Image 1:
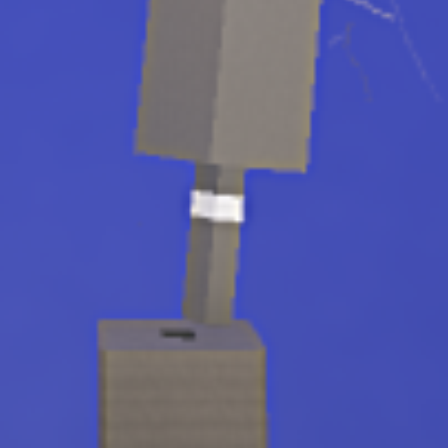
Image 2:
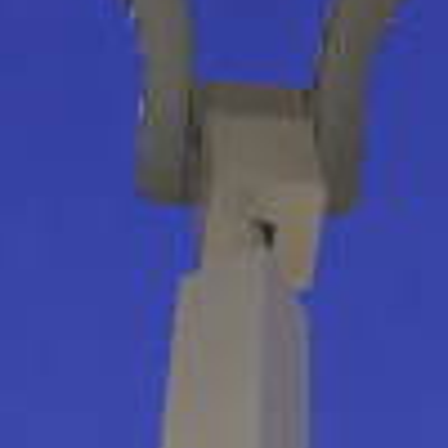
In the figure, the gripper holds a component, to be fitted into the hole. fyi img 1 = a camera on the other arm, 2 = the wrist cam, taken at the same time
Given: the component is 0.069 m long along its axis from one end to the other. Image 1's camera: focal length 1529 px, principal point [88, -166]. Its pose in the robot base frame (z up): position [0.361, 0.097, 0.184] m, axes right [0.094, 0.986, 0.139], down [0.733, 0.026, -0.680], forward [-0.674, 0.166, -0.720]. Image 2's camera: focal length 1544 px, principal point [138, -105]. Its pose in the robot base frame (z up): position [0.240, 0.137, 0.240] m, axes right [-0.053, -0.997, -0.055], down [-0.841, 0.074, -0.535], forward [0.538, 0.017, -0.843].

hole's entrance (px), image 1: [178, 334]
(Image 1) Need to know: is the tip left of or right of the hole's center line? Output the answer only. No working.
right
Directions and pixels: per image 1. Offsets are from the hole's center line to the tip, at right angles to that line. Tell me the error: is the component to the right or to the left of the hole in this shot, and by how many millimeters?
To the right, 2 millimeters
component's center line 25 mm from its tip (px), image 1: [231, 27]
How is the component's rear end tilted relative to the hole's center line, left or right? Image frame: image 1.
right
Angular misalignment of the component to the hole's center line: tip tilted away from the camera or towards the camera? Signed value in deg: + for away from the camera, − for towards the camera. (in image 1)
-1
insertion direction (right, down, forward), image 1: [0.00, 0.99, -0.15]
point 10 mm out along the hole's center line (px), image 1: [177, 215]
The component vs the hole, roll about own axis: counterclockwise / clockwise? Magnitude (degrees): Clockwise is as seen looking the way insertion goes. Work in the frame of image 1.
Can't tell exactly from this view: somewhere between 18 degrees counterclockwise and 54 degrees counterclockwise. A closer look or another angle would help.
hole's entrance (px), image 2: [262, 235]
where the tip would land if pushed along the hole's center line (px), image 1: [204, 338]
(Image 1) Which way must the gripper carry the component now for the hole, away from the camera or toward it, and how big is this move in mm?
Away from the camera, 2 mm.
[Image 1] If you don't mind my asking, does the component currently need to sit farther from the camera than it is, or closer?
farther
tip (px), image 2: [247, 226]
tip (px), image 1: [204, 321]
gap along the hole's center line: 1 mm
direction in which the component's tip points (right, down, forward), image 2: [0.09, -0.39, 0.91]
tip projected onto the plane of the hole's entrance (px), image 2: [247, 219]
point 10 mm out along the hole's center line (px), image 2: [270, 288]
